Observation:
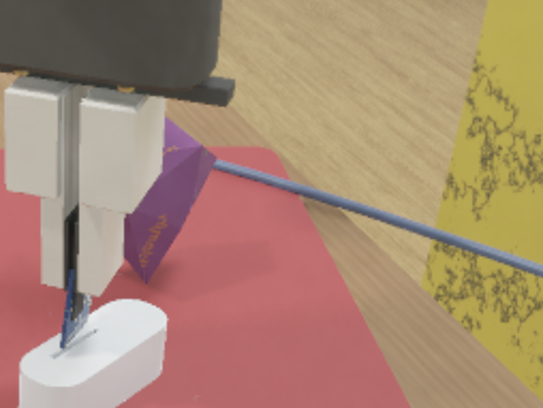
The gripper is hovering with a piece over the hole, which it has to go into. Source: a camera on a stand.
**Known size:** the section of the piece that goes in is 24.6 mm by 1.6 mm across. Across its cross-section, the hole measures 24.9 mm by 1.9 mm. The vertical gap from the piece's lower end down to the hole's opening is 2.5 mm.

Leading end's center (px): (73, 335)
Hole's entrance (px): (75, 342)
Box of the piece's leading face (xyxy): [59, 321, 87, 349]
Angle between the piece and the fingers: 10°
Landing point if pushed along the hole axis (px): (73, 340)
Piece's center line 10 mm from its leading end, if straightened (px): (75, 311)
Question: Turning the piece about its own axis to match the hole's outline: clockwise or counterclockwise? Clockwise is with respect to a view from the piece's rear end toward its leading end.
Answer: Clockwise
